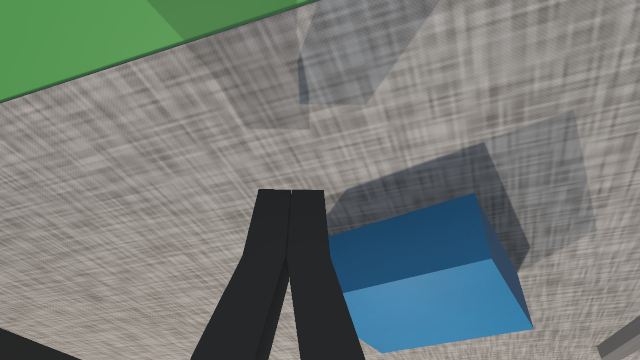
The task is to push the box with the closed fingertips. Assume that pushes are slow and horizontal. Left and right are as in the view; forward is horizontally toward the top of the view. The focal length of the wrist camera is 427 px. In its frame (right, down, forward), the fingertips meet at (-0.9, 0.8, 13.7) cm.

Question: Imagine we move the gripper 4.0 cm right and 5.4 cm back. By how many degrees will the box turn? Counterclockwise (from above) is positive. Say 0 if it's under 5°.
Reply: 0

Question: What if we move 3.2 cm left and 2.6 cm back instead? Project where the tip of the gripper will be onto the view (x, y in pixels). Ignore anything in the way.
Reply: (210, 244)

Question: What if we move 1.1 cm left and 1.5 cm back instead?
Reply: (262, 229)
